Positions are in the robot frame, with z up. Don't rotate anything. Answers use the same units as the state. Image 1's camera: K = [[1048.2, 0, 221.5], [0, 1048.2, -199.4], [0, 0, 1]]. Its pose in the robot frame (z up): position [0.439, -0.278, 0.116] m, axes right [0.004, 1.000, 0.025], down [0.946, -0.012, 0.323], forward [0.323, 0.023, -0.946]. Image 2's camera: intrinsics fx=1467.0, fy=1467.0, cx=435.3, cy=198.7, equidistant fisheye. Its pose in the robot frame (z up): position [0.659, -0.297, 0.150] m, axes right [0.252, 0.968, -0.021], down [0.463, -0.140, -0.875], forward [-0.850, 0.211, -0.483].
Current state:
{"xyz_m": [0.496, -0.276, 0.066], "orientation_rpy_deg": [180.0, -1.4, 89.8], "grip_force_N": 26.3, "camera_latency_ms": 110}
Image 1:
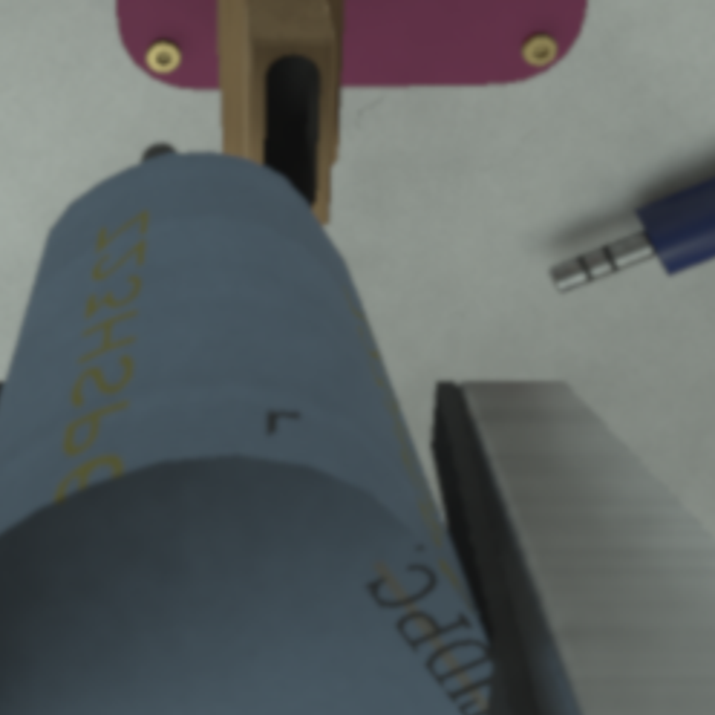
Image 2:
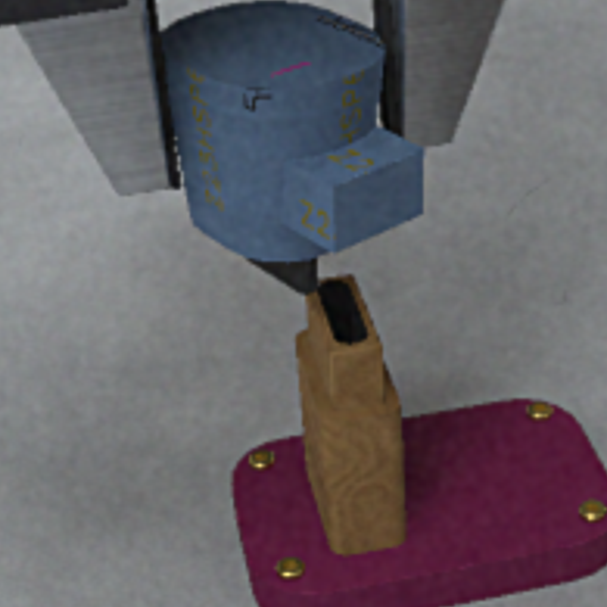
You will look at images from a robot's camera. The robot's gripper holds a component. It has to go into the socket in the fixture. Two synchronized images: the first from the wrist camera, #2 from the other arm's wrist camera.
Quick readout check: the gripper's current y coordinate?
-0.276 m

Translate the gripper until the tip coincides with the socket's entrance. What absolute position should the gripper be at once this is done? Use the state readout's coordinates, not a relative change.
[0.496, -0.268, 0.058]

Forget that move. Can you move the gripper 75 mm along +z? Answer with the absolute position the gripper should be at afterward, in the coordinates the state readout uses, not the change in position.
[0.496, -0.276, 0.141]
